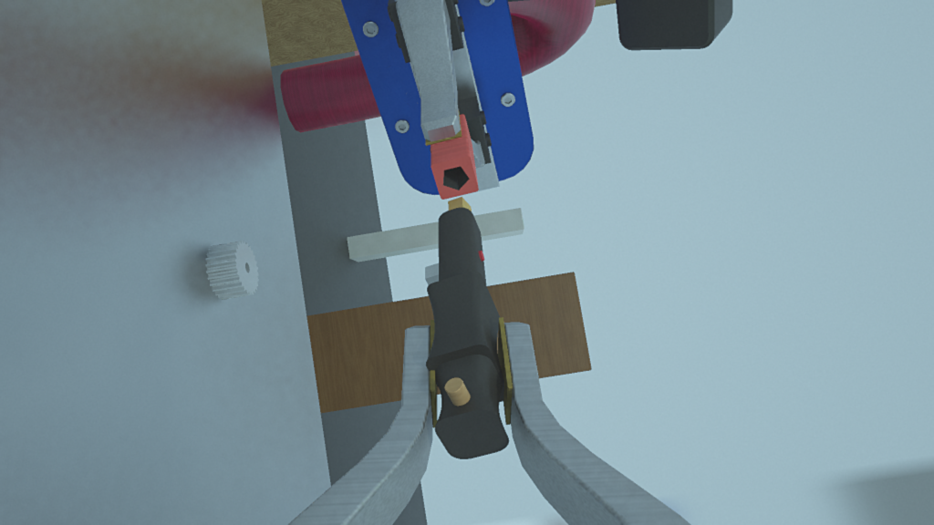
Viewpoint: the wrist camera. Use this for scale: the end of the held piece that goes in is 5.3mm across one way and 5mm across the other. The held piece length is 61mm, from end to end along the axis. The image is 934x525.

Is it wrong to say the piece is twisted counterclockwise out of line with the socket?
No
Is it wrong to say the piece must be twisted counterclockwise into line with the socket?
Yes
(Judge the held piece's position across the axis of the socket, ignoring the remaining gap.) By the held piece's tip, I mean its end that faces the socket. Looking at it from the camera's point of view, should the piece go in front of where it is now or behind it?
front
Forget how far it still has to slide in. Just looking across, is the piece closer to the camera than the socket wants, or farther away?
farther away
